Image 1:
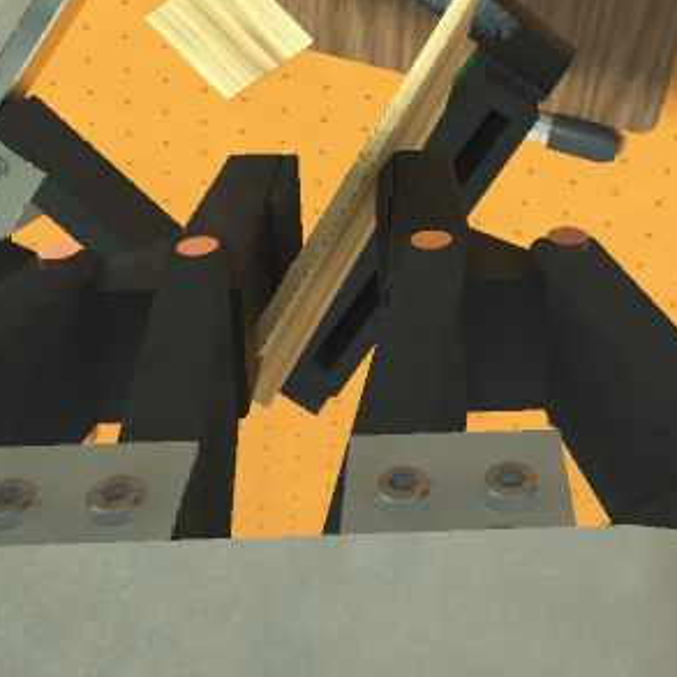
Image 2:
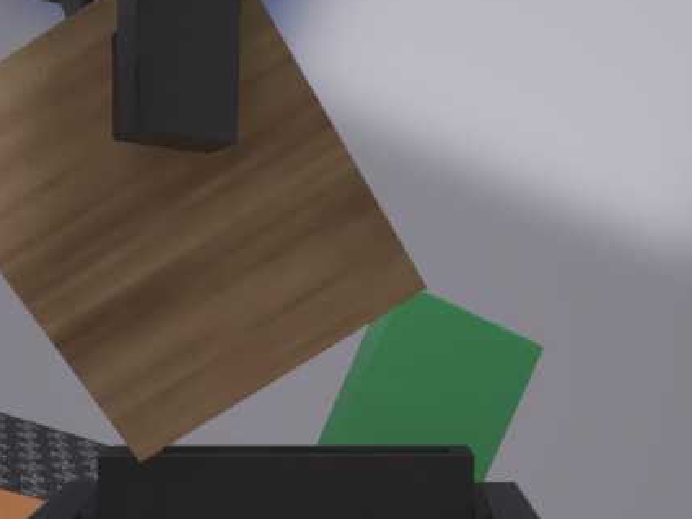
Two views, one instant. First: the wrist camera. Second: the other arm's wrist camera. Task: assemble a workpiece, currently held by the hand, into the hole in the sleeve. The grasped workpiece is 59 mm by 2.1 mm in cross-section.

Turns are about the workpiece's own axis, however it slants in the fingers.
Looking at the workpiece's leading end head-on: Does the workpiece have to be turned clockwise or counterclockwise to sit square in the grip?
Clockwise
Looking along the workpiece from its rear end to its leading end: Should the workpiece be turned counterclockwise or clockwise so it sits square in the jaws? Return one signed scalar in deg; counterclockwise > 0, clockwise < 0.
+31
